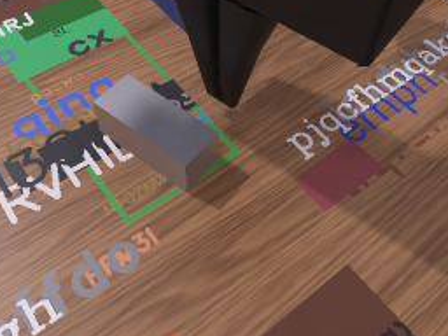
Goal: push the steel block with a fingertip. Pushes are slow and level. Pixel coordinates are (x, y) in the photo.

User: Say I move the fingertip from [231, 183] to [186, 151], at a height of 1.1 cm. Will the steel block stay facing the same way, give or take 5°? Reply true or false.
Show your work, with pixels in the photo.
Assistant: In the photo, it goes mostly left.
The center of mass is at [156, 131].
The push's line passes through the center of mass.
Pushing left, through the center of mass, slides it with almost no turn.
Answer: true
